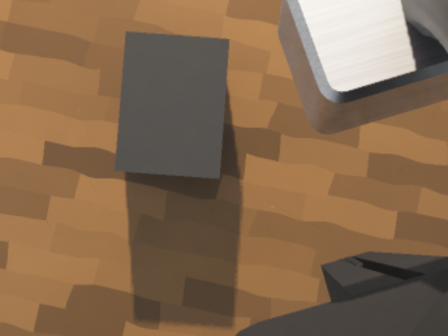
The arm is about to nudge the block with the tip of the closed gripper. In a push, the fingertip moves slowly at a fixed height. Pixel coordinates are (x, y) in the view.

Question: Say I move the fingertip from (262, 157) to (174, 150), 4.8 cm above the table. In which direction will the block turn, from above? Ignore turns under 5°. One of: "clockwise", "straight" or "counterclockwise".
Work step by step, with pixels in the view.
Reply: In the view, it goes mostly left.
The center of mass is at (173, 108).
The push's line passes below the center of mass.
Pushing left, below the center of mass, turns it clockwise.
Answer: clockwise
